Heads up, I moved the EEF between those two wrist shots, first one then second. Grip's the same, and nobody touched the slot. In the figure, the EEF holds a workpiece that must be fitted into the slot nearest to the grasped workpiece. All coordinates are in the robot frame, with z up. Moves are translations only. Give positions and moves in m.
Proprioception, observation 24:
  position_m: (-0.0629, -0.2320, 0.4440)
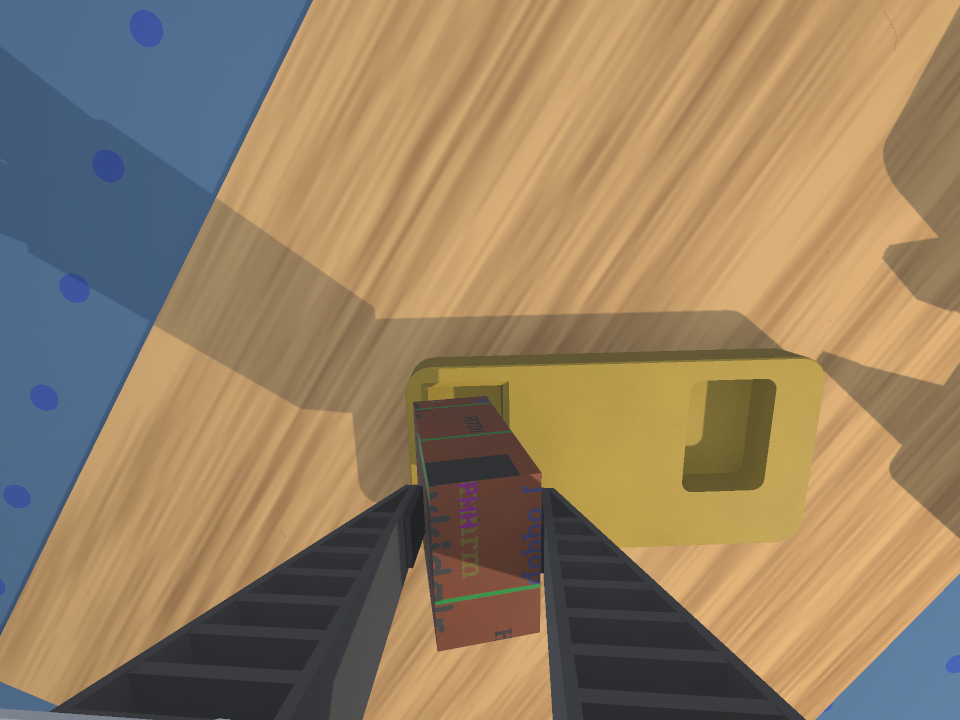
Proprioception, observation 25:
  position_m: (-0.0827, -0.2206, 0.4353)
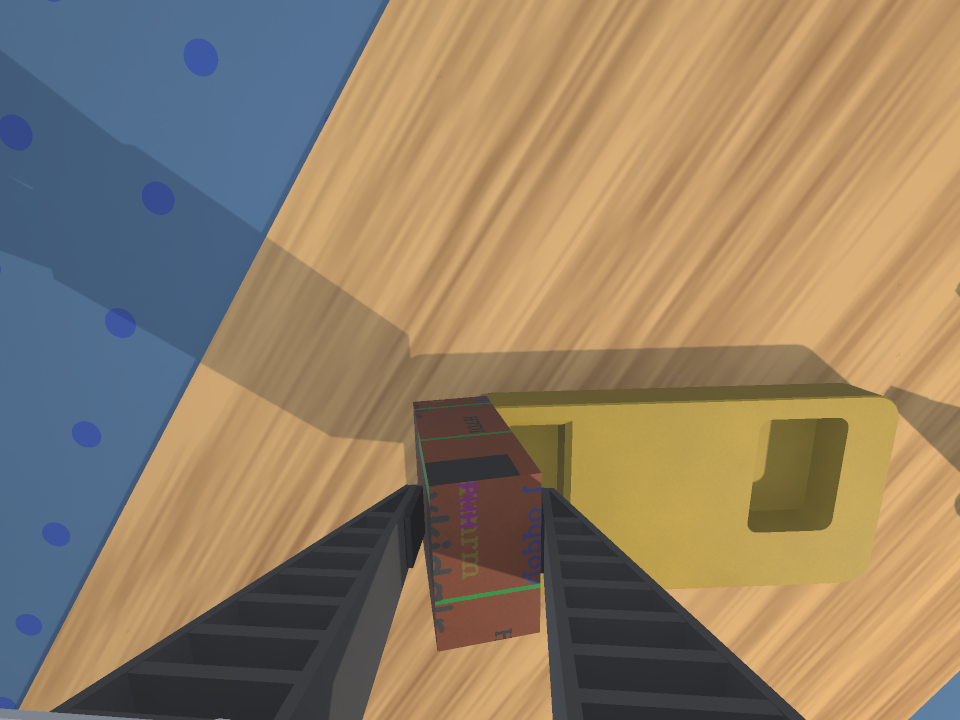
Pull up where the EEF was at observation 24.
(-0.0629, -0.2320, 0.4440)

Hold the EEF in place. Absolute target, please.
(-0.0827, -0.2206, 0.4353)
